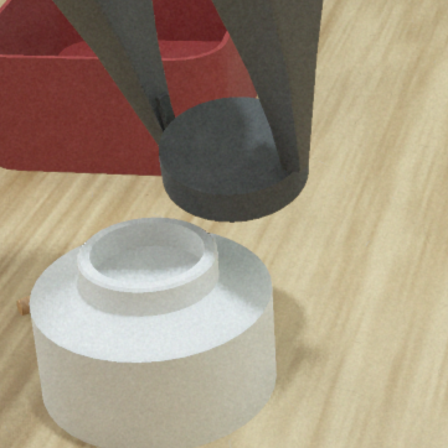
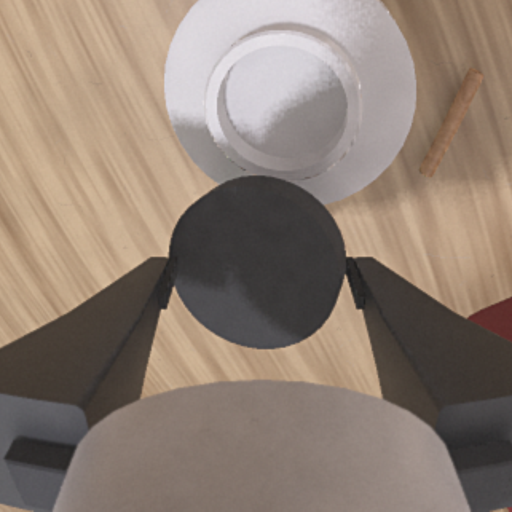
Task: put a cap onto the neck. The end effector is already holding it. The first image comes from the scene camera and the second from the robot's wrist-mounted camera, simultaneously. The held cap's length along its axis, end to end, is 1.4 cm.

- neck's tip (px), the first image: (146, 251)
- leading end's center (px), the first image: (235, 171)
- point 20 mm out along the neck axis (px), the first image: (142, 201)
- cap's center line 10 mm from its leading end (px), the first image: (233, 151)
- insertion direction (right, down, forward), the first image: [0.07, 0.89, 0.44]
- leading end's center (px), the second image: (263, 256)
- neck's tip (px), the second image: (281, 110)
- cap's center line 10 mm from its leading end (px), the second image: (253, 268)
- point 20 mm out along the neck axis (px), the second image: (272, 134)
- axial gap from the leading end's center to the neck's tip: 1.29 cm
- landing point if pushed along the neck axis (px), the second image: (268, 234)
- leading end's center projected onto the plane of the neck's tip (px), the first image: (237, 202)

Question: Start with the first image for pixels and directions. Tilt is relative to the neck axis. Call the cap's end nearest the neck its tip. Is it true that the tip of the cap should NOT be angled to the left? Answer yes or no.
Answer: no

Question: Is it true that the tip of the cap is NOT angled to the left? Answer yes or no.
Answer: yes

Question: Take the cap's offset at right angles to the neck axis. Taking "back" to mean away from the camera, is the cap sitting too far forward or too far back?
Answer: too far back

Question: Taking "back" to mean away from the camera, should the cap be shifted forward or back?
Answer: forward

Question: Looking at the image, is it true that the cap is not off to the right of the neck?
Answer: No

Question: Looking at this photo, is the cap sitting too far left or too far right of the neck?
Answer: It's sitting too far right.

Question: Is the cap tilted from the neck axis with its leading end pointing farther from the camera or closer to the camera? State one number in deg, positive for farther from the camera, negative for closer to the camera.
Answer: 14

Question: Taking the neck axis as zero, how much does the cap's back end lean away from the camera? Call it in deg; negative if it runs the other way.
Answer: -14

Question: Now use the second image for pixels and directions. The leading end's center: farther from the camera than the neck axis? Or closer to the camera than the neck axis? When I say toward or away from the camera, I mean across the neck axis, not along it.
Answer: farther

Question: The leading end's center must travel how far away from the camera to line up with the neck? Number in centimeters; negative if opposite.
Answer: -4.41
